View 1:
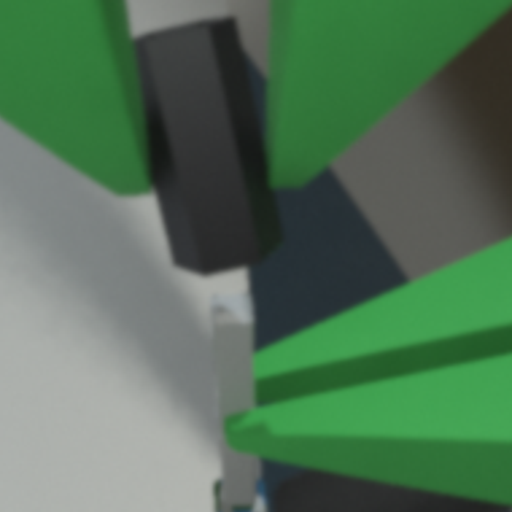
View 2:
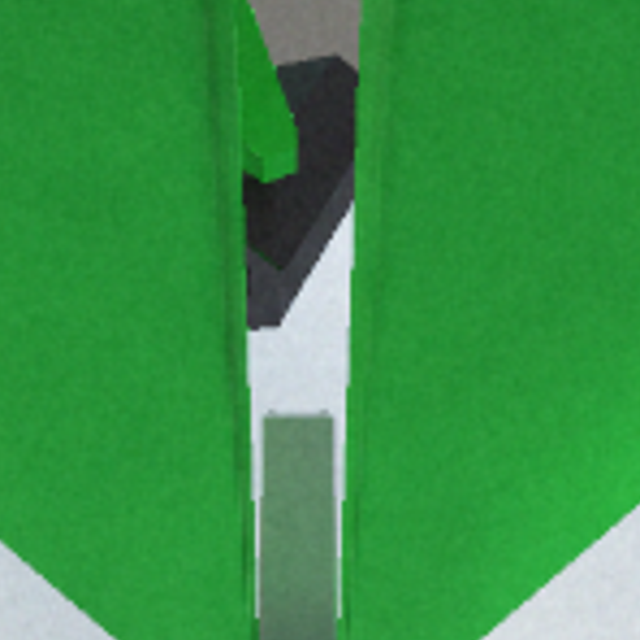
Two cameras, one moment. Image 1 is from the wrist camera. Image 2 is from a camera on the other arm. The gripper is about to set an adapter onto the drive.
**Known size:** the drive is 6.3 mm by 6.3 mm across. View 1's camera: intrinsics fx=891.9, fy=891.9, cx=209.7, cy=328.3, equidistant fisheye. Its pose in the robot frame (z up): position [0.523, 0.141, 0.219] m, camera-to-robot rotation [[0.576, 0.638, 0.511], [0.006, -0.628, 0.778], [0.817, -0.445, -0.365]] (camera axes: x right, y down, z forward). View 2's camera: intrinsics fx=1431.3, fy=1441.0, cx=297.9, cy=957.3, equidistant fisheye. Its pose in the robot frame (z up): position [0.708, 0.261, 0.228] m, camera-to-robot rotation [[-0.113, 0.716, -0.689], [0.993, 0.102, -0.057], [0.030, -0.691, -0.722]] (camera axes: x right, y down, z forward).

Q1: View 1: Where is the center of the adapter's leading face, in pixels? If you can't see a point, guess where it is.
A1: (229,255)
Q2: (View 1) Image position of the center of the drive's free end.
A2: (231,303)
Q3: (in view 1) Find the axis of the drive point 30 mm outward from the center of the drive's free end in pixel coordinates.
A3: (223,138)
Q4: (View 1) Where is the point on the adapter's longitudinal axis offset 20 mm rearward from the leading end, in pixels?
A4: (195,111)
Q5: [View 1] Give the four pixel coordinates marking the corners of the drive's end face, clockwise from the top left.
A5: (213,292), (246,290), (249,314), (214,316)
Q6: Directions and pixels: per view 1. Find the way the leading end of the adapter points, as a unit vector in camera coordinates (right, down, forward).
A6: [0.22, 0.89, 0.40]
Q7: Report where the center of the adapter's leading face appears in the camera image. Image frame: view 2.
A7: (214,281)
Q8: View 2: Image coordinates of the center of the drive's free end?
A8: (298,423)
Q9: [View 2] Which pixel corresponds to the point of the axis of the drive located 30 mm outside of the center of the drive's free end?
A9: (298,175)
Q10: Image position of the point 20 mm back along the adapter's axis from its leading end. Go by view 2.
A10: (292,164)
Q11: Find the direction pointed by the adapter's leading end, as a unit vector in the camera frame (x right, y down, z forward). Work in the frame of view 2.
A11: [-0.36, 0.87, -0.35]
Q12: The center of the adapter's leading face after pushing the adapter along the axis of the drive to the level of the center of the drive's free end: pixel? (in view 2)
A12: (209,424)
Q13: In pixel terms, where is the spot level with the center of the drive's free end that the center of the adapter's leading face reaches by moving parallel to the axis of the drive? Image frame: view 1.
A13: (233,340)
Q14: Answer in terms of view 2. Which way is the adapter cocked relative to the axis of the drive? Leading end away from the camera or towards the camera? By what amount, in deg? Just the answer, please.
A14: 9.5 deg towards
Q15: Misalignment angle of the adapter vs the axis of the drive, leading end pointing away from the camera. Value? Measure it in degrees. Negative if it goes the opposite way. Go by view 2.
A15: -9.5
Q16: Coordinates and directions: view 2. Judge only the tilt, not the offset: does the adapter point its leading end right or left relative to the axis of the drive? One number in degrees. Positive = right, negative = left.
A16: -21.5
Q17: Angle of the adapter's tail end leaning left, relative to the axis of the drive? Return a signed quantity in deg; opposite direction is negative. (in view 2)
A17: -21.5
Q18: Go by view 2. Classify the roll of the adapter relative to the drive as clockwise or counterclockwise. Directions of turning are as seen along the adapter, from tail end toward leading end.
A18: Counterclockwise
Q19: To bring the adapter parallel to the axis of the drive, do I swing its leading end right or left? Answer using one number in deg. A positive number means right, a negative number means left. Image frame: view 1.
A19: -10.1
